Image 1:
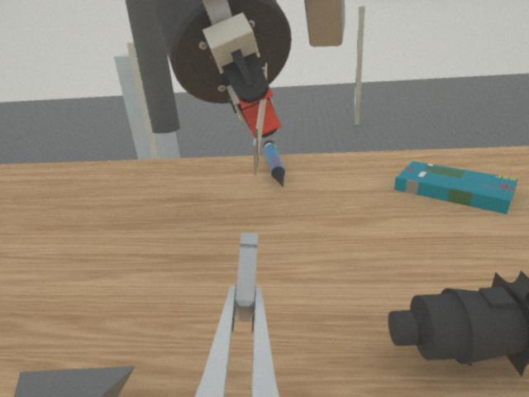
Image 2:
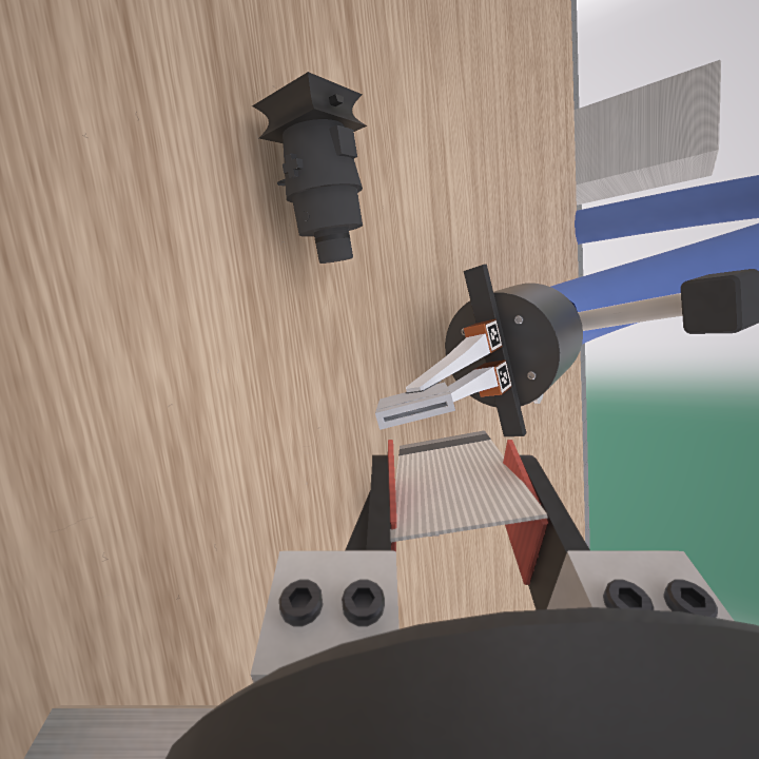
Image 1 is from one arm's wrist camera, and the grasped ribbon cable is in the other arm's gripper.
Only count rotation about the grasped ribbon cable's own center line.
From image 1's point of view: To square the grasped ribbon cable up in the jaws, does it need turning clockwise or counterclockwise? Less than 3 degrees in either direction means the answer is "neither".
counterclockwise
